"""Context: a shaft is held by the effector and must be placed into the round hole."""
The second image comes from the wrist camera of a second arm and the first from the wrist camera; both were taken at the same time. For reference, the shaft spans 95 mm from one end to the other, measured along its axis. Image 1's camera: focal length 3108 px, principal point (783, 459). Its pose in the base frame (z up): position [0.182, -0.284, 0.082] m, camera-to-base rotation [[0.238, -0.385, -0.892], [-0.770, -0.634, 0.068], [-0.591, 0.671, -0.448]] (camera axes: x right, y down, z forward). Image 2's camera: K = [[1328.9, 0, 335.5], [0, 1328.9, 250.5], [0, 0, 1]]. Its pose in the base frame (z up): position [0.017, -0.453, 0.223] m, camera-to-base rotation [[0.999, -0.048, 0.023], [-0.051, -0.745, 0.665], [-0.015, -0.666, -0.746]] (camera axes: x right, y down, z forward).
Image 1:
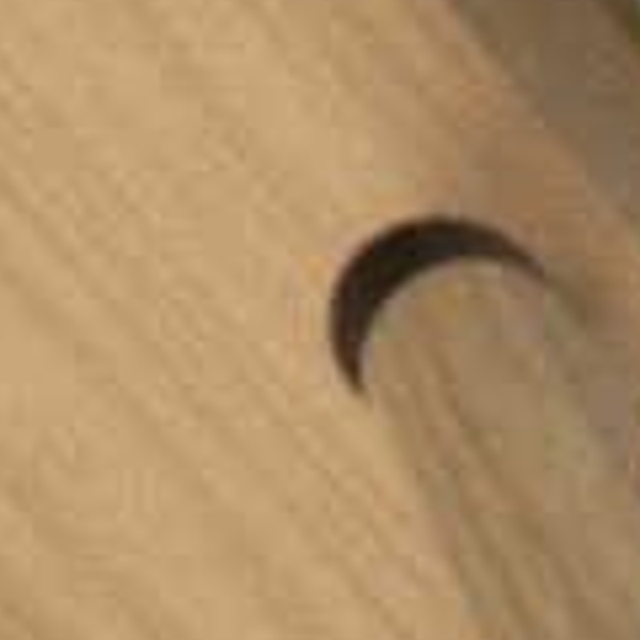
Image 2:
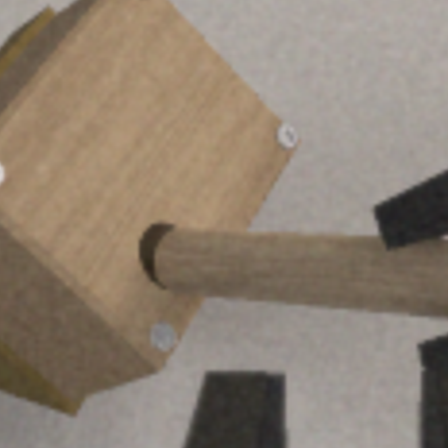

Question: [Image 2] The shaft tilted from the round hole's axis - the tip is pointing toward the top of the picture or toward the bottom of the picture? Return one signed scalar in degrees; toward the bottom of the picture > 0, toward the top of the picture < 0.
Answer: -17

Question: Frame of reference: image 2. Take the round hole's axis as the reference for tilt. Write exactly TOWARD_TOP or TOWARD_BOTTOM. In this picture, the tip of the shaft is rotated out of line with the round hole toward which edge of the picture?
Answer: TOWARD_TOP

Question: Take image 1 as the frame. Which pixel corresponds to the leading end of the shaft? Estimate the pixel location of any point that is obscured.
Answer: (465, 353)

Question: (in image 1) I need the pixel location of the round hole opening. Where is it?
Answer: (444, 327)

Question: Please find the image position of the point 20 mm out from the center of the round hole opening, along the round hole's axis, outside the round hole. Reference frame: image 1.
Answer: (410, 438)

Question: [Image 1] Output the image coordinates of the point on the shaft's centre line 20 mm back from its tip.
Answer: (527, 465)

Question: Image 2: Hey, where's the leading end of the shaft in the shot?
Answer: (175, 260)

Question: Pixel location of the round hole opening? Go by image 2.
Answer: (168, 256)

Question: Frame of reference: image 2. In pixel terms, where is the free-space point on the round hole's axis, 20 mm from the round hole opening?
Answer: (219, 233)

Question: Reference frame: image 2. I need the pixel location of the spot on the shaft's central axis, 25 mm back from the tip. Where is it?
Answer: (247, 265)

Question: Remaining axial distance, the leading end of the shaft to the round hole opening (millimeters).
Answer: 3.0 mm

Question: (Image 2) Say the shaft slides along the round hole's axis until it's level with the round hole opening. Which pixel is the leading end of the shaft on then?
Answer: (167, 263)

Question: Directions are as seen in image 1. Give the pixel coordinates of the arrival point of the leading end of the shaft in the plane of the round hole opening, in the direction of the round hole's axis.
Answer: (469, 338)
